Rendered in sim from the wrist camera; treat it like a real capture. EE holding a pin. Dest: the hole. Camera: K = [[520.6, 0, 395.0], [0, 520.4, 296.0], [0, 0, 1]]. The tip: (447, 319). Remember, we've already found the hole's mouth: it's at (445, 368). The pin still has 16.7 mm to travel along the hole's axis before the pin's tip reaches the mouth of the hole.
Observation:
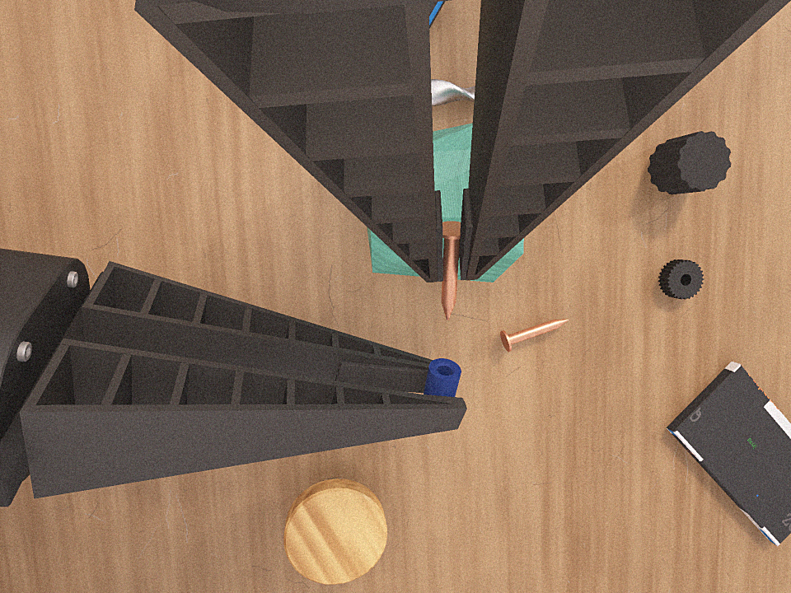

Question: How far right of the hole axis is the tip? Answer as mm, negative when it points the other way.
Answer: -3
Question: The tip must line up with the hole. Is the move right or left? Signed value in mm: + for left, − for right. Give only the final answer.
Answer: -3
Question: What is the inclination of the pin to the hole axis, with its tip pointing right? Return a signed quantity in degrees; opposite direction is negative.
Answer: 7.4
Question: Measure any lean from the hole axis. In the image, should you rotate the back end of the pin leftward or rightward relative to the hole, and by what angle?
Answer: Rightward, 7.4°
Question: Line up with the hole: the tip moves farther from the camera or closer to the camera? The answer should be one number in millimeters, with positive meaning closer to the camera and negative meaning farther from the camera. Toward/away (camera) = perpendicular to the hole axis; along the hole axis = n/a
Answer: 5
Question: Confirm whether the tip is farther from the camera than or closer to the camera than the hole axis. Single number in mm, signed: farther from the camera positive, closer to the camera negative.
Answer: 5
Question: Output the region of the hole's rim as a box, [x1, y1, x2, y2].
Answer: [437, 363, 452, 374]
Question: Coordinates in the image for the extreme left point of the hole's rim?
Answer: (437, 367)
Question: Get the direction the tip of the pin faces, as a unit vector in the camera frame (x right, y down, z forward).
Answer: [0.01, 0.84, 0.54]
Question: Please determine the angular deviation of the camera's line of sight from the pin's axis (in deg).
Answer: 55.0°
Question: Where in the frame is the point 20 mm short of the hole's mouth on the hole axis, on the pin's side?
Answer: (455, 322)
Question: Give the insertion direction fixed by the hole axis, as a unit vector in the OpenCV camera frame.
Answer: [-0.12, 0.83, 0.54]
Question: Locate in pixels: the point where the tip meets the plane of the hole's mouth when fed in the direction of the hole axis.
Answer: (439, 357)
